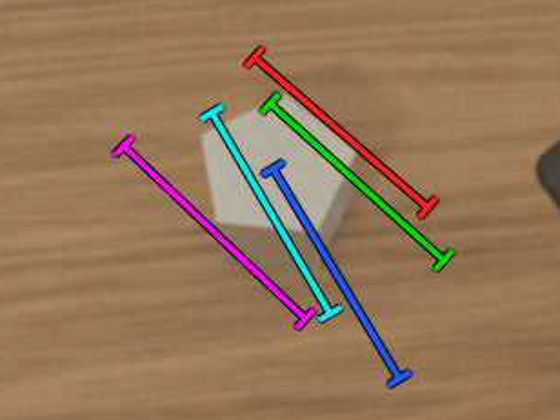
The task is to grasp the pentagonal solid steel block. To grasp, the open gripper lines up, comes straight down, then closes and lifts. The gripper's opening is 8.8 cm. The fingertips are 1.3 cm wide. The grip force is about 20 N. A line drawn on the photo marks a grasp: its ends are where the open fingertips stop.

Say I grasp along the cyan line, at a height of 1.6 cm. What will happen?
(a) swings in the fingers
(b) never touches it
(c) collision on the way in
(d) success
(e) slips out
d
